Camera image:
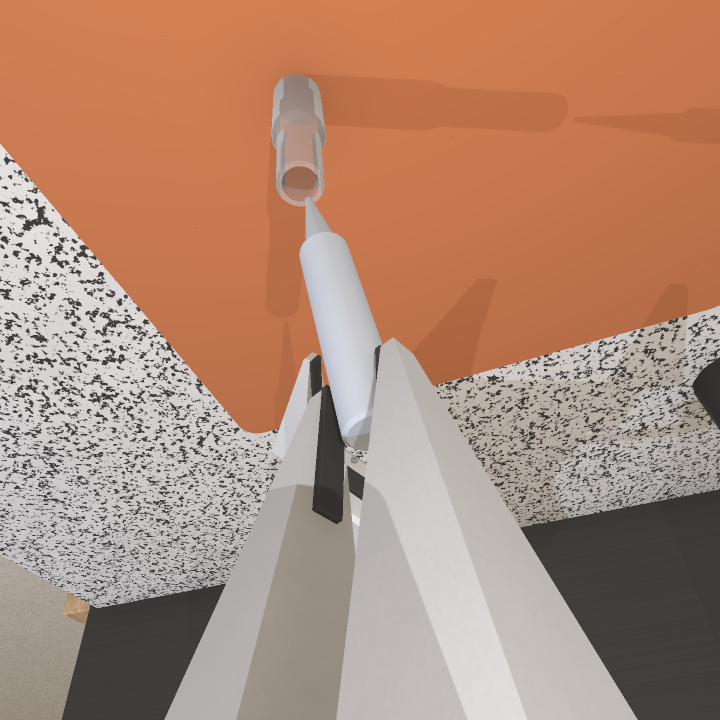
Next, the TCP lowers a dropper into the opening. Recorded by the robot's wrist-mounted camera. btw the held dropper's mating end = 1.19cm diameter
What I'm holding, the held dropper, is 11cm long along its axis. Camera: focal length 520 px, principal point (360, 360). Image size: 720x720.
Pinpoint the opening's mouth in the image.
(300, 184)

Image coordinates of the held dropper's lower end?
(308, 199)

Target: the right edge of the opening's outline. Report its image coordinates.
(319, 184)

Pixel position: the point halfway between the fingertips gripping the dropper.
(360, 373)

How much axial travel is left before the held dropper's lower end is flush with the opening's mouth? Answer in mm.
7 mm

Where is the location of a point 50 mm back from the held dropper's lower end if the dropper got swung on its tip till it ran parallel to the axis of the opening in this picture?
(312, 279)

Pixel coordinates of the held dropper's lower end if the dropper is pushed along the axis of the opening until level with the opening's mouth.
(307, 190)

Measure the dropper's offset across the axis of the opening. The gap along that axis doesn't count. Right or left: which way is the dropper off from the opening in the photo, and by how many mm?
Right, 3 mm

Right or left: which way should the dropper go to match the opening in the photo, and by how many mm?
Left, 3 mm

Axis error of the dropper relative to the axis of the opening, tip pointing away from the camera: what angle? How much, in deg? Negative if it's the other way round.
-0.1

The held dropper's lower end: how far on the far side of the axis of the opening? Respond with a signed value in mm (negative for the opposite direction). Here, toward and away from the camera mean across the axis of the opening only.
2

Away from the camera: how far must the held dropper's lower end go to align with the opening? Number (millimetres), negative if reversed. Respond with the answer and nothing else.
-2

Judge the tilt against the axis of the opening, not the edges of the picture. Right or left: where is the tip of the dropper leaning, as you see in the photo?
left

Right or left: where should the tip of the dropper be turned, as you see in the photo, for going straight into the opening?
right
